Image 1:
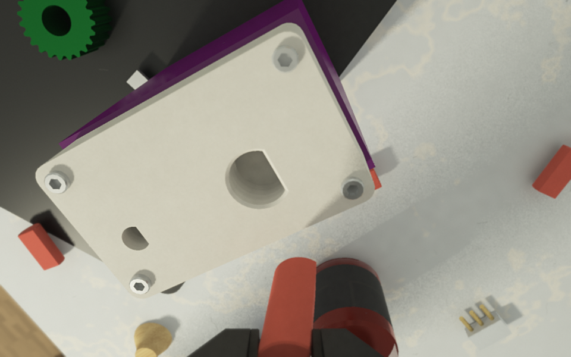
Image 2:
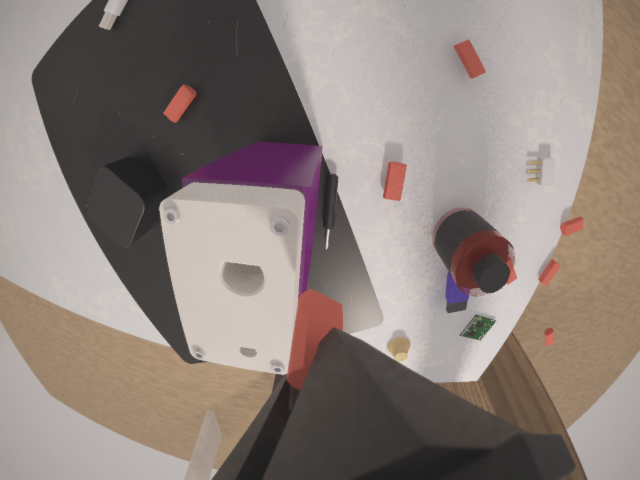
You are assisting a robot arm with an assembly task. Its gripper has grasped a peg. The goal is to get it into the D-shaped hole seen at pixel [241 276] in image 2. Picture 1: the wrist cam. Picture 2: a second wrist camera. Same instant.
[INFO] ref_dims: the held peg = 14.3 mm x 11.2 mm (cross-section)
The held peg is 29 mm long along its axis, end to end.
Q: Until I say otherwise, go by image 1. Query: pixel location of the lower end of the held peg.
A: (300, 277)
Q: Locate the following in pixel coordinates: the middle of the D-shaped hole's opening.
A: (258, 179)
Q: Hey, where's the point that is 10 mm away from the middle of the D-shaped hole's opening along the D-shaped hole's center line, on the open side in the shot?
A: (254, 197)
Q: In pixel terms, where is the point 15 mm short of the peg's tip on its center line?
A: (295, 319)
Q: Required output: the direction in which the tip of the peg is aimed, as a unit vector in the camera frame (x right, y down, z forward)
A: [0.11, -0.46, 0.88]
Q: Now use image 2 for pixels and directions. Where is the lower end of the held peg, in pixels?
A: (320, 303)
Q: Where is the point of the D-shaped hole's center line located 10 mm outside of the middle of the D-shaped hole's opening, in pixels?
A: (233, 293)
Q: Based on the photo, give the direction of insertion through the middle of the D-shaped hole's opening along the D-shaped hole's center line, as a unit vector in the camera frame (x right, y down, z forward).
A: [0.05, -0.44, 0.90]
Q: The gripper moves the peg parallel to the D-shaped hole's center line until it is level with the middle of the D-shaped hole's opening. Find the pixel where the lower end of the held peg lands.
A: (321, 290)
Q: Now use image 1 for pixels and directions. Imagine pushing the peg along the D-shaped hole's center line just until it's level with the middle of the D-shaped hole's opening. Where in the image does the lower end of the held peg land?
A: (300, 261)
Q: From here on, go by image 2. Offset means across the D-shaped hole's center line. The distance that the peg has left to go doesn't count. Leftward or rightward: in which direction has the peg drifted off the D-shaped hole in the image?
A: Rightward
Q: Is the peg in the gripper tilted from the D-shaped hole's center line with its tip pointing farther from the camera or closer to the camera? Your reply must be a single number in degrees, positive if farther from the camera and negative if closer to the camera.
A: -6
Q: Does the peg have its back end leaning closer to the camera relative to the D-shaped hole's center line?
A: no
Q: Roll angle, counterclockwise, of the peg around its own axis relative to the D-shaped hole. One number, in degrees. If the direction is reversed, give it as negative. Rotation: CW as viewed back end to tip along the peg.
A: -28
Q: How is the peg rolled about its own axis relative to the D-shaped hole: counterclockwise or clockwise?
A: clockwise
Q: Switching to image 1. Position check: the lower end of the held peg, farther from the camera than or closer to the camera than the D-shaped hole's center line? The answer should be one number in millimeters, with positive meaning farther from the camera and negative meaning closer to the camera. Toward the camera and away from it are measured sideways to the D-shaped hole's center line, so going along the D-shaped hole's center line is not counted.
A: 24.6
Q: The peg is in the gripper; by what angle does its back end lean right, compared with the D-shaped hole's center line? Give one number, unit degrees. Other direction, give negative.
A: -5
